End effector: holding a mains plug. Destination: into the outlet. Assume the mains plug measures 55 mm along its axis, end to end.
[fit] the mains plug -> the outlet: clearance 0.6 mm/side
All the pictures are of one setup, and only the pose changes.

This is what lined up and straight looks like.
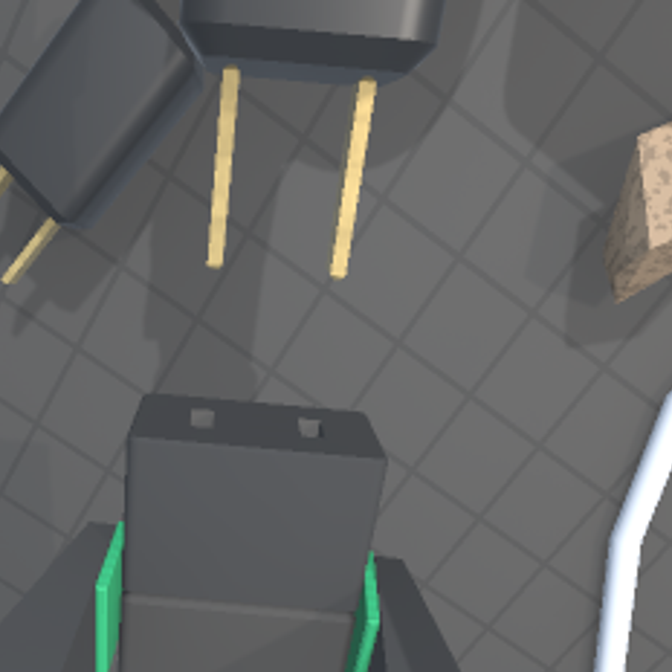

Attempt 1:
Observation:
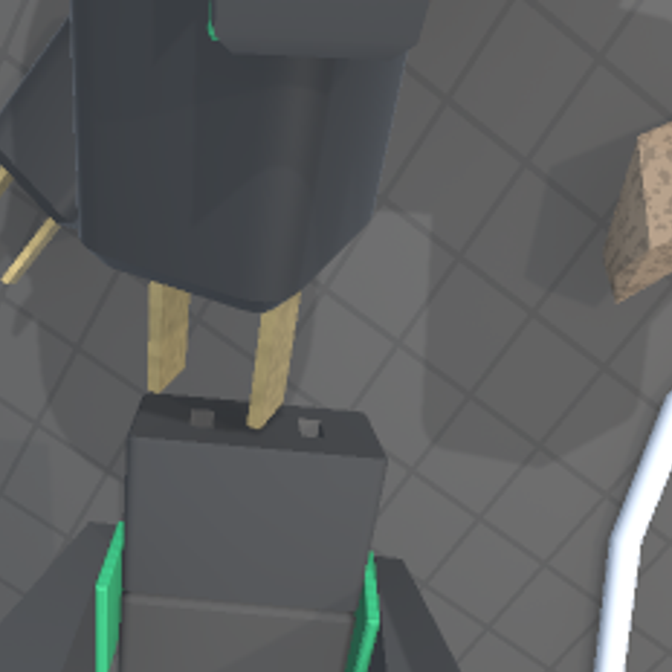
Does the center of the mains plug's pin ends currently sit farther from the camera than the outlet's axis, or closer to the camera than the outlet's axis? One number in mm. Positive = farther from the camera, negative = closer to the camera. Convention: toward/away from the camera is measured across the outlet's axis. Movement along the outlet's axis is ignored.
-0.5
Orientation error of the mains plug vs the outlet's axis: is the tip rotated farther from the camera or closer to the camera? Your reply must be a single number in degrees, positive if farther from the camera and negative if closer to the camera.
18.8
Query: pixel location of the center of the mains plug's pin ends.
[214, 398]
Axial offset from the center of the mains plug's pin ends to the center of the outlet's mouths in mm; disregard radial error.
2.4 mm
